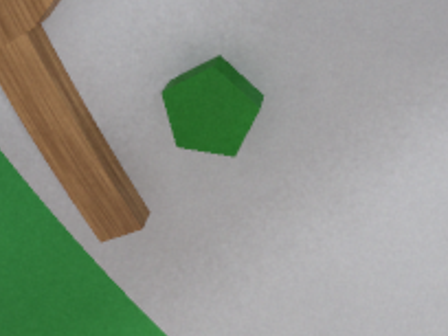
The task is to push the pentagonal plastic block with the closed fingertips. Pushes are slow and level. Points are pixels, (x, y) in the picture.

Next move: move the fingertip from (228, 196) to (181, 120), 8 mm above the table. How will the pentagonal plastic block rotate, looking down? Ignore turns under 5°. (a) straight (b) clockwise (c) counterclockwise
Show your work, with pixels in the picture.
In the picture, it goes mostly up.
The center of mass is at (212, 108).
The push's line passes left of the center of mass.
Pushing up, left of the center of mass, turns it clockwise.
Answer: b
